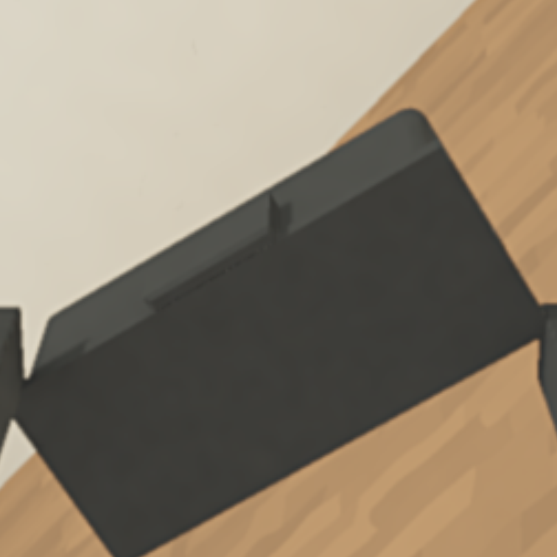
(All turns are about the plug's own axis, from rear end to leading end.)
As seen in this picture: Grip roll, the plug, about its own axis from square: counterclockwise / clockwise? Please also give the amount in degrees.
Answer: 31 degrees counterclockwise
